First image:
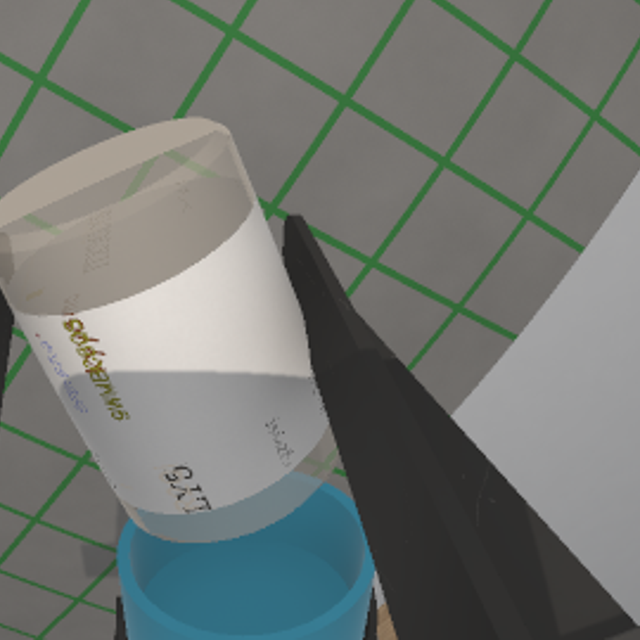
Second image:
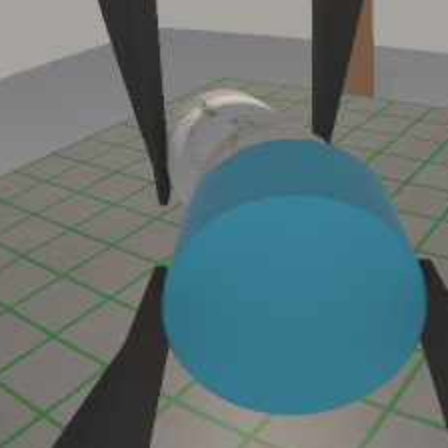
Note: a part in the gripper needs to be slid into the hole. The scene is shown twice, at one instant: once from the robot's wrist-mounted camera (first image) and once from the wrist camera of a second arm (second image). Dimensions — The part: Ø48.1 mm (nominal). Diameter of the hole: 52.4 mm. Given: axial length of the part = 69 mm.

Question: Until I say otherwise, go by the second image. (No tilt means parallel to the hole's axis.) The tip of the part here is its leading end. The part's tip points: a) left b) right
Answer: b

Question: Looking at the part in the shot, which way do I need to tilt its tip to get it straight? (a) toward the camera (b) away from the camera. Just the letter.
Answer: b

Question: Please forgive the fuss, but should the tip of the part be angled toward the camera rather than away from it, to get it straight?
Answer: No

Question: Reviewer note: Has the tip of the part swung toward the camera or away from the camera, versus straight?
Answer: The tip has swung 3° toward the camera.

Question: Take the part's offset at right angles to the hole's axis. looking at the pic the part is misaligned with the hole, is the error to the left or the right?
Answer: to the left

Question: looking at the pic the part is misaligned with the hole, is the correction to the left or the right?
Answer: to the right
